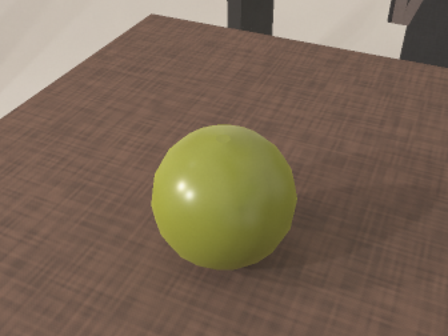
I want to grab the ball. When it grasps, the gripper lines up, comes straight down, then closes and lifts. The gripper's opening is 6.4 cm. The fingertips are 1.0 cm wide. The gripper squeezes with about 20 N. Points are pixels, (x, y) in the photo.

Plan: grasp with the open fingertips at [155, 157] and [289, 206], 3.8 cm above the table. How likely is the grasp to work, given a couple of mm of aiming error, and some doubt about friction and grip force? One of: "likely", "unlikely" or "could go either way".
could go either way
